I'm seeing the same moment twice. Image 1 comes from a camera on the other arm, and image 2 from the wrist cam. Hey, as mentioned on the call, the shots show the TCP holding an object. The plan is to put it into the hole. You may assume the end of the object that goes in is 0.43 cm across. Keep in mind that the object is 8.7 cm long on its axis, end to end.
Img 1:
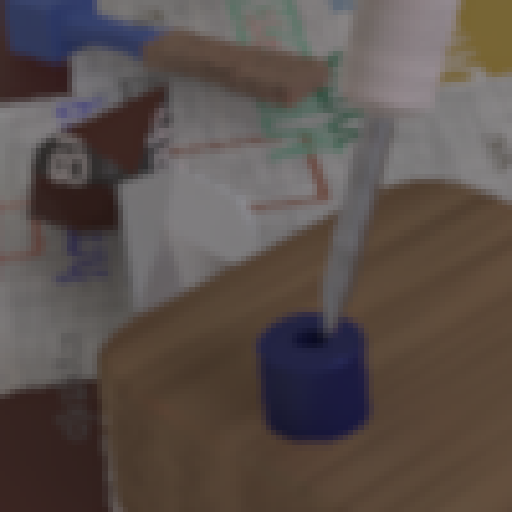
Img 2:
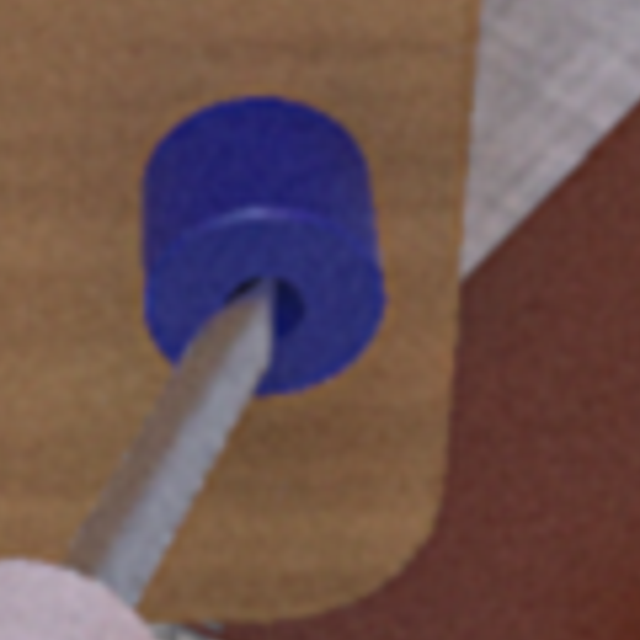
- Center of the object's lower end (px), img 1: [327, 337]
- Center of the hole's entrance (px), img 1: [310, 338]
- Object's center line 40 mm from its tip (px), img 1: [398, 40]
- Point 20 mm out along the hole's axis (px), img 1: [299, 204]
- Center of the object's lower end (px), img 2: [269, 281]
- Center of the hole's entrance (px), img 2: [264, 308]
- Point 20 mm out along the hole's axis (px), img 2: [282, 547]
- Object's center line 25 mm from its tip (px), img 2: [112, 557]
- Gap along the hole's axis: 2 mm
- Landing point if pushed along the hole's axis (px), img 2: [268, 263]
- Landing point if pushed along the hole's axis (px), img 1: [328, 348]

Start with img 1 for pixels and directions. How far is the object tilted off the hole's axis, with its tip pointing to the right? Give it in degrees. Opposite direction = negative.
-17

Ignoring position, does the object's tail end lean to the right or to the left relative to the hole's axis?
Right

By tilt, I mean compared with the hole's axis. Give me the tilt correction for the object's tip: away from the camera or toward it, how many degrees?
Away from the camera, 13°

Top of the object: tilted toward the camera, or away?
Away

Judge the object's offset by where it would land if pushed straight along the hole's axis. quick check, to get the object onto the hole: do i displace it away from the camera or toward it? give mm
away from the camera, 3 mm

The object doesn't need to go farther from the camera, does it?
Yes, it does.

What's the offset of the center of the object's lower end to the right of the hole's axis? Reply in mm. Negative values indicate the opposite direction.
2

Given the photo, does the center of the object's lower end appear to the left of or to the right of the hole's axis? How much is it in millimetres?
Right, 2 mm

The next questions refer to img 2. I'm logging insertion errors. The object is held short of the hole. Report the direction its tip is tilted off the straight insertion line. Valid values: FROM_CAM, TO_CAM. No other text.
FROM_CAM

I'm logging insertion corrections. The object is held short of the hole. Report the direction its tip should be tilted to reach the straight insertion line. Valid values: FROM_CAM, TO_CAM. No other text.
TO_CAM
